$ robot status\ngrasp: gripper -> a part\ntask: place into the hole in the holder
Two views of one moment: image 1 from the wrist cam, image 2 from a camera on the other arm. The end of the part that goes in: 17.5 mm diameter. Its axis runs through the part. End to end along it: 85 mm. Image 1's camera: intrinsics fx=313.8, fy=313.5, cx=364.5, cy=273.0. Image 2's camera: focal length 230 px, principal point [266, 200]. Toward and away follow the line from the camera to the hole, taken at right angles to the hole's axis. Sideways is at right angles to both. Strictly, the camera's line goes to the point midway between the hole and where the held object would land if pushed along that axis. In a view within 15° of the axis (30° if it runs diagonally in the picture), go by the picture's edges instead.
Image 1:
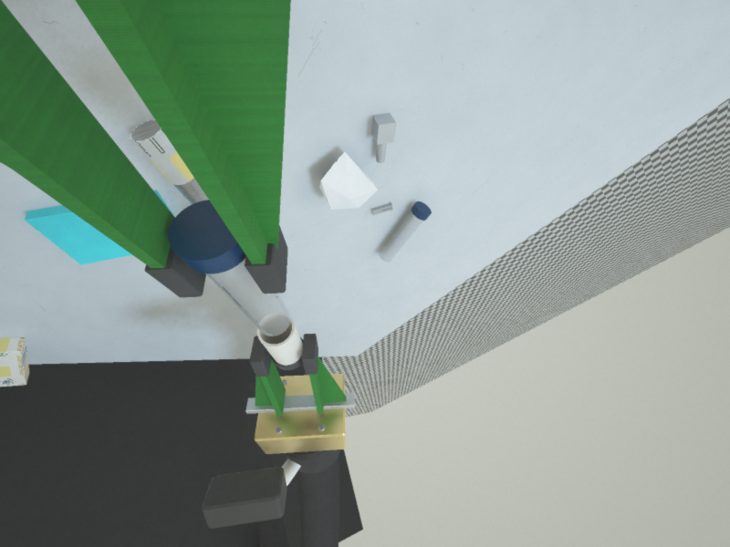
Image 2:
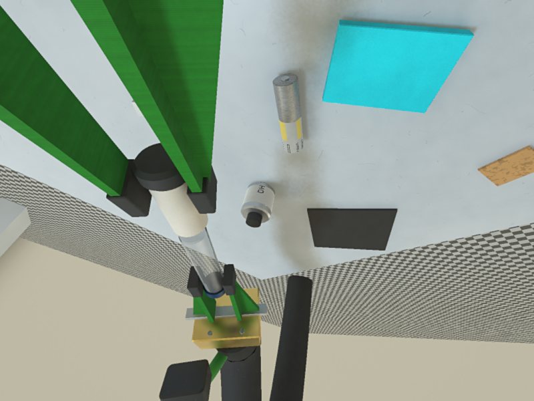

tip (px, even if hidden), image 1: [274, 320]
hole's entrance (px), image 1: [275, 328]
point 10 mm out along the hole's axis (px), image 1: [272, 321]
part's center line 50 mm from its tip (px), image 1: [245, 280]
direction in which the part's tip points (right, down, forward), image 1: [-0.03, 0.44, 0.90]
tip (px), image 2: [192, 231]
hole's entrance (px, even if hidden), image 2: [190, 221]
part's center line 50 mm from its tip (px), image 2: [208, 268]
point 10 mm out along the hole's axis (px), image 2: [194, 230]
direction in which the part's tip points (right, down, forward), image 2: [-0.01, -0.68, -0.74]
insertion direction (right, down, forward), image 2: [0.00, -0.62, -0.78]
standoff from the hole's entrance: 11.6 mm
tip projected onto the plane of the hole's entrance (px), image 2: [187, 221]
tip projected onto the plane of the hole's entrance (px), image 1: [278, 328]
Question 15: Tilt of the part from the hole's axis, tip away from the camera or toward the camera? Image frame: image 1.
away
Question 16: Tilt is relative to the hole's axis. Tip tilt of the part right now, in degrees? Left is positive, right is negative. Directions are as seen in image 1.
-3°
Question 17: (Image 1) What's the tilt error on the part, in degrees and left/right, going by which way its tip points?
3° right
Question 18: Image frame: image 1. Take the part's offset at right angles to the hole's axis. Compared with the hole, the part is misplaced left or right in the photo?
Right
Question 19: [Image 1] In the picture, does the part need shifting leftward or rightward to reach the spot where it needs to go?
It needs shifting leftward.
